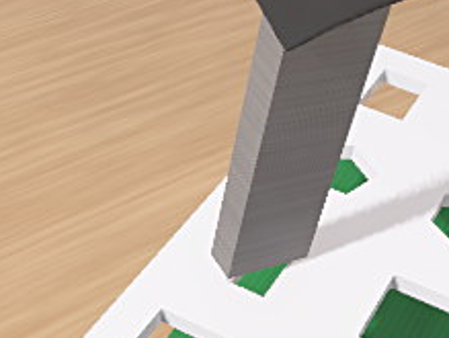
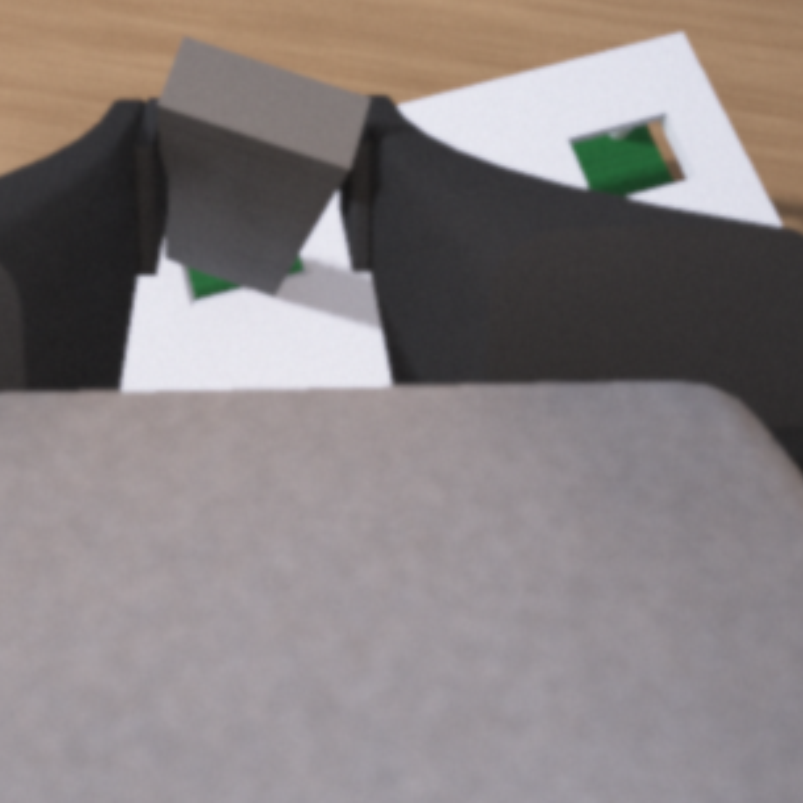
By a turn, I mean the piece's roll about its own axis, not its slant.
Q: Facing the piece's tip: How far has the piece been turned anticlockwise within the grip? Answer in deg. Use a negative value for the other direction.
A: 19
